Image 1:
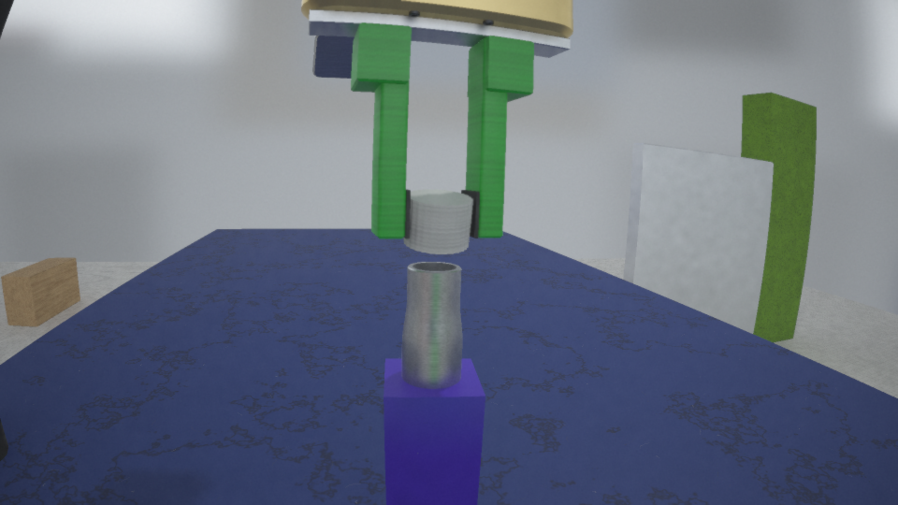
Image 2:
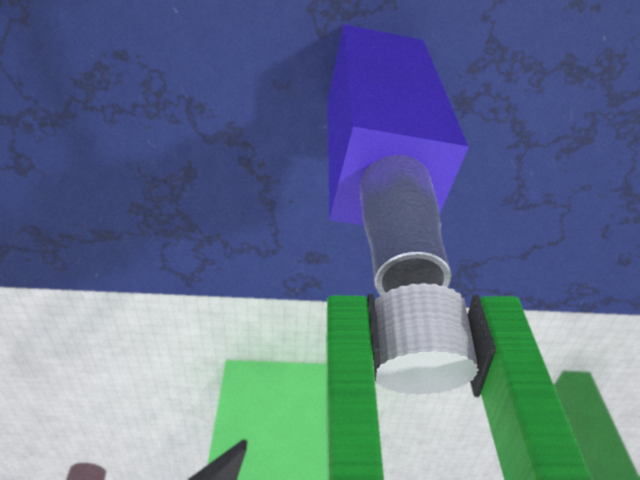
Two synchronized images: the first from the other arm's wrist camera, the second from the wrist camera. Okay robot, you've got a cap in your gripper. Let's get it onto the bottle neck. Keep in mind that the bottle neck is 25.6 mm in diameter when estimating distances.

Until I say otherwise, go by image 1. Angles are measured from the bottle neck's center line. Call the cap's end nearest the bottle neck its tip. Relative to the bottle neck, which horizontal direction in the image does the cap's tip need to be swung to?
Right

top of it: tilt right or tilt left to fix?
left

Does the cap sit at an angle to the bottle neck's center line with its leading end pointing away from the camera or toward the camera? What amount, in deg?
Away, 10°

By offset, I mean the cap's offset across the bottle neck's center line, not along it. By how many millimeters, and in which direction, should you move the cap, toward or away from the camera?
1.5 mm away from the camera
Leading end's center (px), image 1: (436, 243)
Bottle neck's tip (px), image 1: (434, 266)
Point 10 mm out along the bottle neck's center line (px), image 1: (435, 245)
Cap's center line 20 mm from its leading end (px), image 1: (439, 201)
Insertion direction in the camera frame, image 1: [-0.04, 0.99, 0.17]
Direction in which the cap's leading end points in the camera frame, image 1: [-0.08, 0.94, 0.34]
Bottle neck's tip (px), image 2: (412, 281)
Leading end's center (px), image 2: (416, 309)
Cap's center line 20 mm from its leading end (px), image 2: (424, 367)
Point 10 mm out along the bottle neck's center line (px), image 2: (417, 303)
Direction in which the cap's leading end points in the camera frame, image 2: [0.01, -0.78, 0.63]
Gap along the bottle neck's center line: 11.5 mm
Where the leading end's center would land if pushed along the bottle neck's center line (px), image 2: (412, 284)
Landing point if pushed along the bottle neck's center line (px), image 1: (435, 267)
